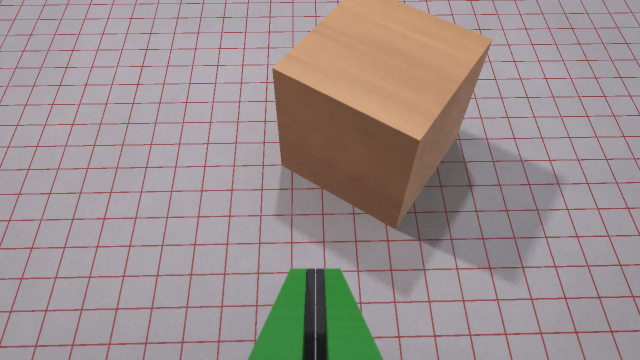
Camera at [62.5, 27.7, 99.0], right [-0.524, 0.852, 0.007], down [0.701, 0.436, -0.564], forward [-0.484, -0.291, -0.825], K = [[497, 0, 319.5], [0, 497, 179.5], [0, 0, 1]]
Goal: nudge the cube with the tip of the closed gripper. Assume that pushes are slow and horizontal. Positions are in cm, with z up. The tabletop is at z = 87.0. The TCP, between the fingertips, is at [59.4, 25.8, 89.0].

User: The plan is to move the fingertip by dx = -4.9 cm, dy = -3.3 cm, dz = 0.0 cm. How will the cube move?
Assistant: It slides, and turns clockwise by about 35° (seen from above).

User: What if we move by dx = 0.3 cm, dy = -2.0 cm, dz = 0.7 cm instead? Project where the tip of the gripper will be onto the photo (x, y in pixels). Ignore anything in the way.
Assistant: [224, 253]

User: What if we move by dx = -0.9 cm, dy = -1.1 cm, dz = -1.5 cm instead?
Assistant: [298, 275]

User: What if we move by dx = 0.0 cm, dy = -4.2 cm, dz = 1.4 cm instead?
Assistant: [144, 179]
